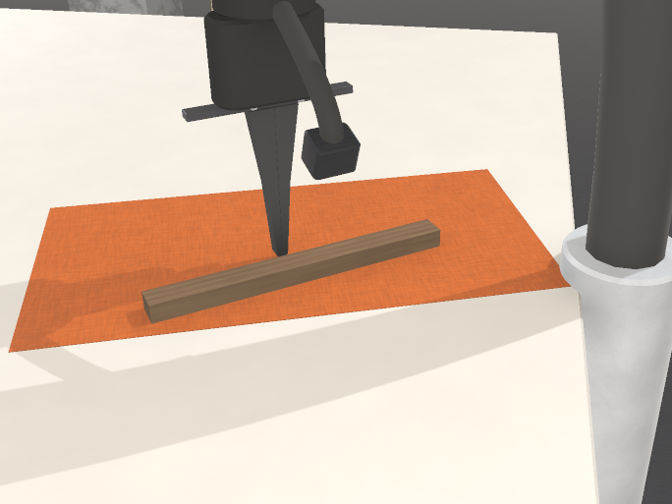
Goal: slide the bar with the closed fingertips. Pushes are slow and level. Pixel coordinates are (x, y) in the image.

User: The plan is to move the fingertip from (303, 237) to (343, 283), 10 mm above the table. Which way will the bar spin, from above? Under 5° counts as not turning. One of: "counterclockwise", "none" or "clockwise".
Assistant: clockwise
